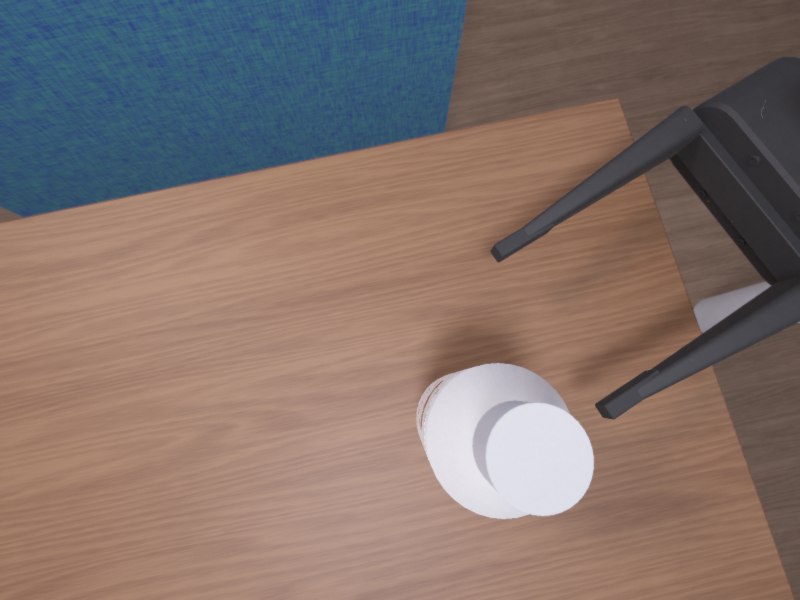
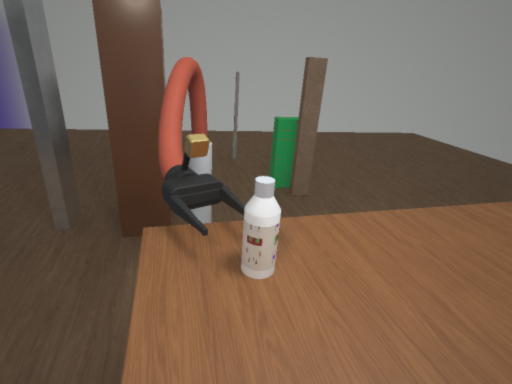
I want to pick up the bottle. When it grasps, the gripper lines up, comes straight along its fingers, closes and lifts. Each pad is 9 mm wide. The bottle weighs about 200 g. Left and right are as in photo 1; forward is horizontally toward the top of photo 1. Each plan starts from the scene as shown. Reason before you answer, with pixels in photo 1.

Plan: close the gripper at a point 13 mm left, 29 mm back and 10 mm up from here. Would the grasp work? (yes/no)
Open fingertips: (479, 314) and (584, 473)
Their height above the table: 65 mm
Way in: clear.
Between the pads: nothing. They close 2 mm short of it.
Answer: no

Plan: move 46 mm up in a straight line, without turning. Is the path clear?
Path of the gripper's tip: (547, 330) to (585, 315)
Height above the table: 55 mm to 101 mm
Nothing is in the way.
Answer: Yes

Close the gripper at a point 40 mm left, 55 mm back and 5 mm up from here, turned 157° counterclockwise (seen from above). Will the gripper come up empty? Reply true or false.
Open fingertips: (456, 357) and (488, 547)
Their height above the table: 61 mm
Way in: clear.
The fingers overlap it by 22 mm from their tips.
Width at the pads: 51 mm
Once gripped, the pads press on it about 15° from head-on.
Weight: about 200 g
Center of mass: (480, 428)
The pads can hold that.
Answer: false
